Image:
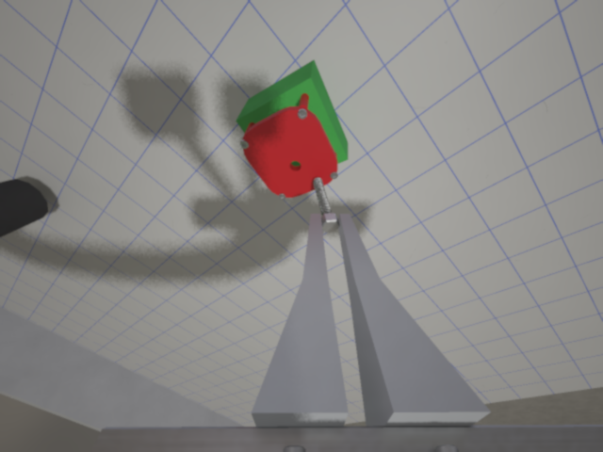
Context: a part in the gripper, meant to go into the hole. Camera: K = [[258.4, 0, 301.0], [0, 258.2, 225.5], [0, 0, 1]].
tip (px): [317, 181]
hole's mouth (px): [295, 166]
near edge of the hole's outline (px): [295, 160]
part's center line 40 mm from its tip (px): [330, 226]
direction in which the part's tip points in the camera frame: [-0.13, -0.72, 0.68]
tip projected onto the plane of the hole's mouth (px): [317, 179]
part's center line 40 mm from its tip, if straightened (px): [316, 225]

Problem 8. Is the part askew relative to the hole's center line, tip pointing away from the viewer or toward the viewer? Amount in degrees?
toward, 1°

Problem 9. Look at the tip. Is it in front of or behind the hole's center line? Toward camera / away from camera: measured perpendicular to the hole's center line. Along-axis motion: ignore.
behind

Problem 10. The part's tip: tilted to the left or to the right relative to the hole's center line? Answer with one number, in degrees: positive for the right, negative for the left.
-11

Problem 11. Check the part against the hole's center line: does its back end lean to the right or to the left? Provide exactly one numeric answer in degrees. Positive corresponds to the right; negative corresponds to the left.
11
